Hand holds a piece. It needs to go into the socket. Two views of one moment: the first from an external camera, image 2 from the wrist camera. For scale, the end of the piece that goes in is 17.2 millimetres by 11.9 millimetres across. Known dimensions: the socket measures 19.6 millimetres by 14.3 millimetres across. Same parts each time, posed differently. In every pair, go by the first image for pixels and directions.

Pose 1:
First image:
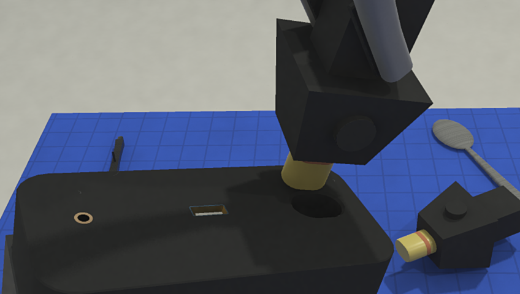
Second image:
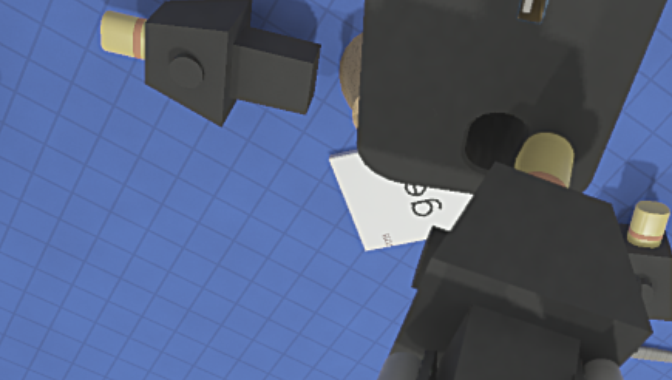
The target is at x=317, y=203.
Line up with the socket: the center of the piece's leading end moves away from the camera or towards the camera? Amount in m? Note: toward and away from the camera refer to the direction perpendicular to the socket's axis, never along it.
0.008 m towards

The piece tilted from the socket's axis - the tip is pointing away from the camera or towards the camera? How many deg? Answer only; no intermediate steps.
6° away

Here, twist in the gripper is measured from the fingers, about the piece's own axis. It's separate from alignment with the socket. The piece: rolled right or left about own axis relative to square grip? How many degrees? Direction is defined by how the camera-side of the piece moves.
17° left

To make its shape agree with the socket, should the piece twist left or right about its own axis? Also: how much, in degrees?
8° right
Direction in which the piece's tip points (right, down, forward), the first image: [-0.27, 0.76, 0.59]

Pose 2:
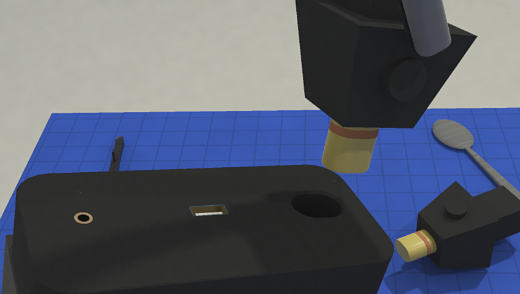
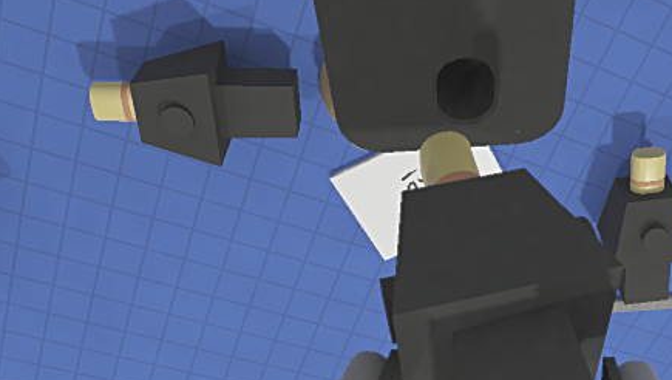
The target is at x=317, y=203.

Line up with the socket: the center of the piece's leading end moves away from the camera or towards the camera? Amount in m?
0.005 m away

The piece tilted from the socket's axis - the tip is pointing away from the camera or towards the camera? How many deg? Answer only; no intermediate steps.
8° towards

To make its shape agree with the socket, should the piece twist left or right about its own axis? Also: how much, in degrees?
0°
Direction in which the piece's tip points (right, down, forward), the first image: [-0.19, 0.91, 0.36]

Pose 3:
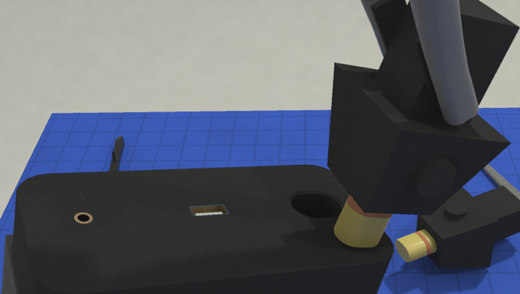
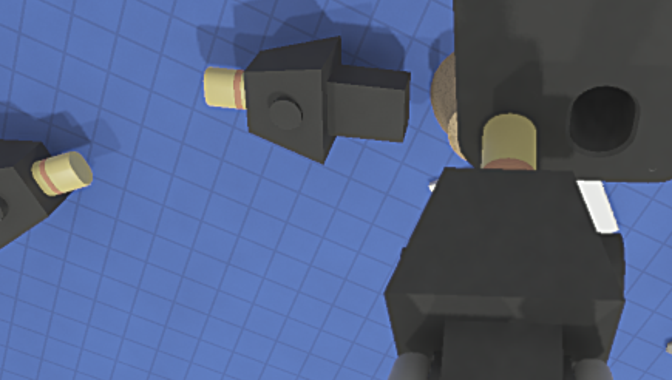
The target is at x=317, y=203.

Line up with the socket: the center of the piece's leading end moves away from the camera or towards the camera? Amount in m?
0.013 m away

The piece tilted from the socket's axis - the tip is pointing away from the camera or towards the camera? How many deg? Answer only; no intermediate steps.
4° towards

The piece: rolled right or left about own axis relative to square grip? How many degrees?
0°

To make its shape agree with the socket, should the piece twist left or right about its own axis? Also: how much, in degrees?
0°
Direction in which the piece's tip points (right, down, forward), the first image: [-0.32, 0.84, 0.44]

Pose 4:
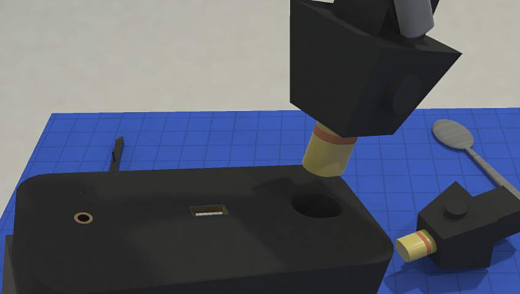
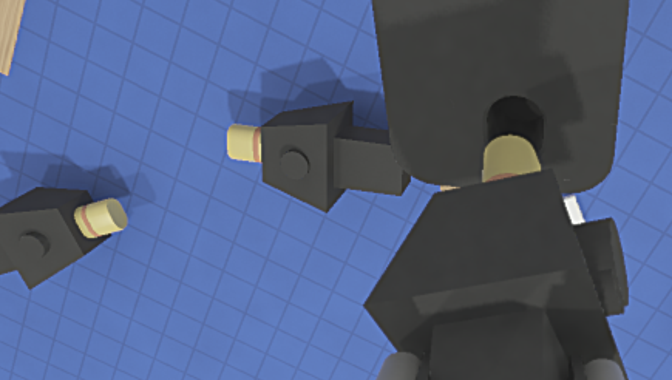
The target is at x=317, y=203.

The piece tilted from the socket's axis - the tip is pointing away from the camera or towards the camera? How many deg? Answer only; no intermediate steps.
8° towards

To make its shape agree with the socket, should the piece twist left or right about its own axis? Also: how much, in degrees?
16° left
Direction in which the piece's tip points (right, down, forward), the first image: [-0.30, 0.88, 0.37]

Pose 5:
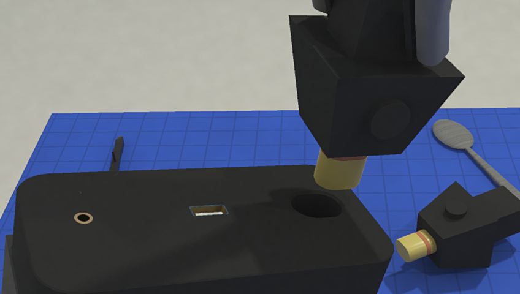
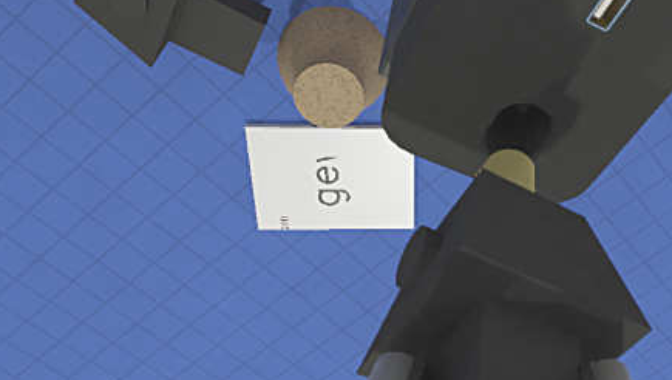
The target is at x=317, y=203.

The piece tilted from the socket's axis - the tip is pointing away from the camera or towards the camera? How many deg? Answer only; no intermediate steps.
4° away

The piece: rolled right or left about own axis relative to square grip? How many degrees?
30° left

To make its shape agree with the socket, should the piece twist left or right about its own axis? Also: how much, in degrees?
4° right
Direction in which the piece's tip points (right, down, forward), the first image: [-0.17, 0.82, 0.55]
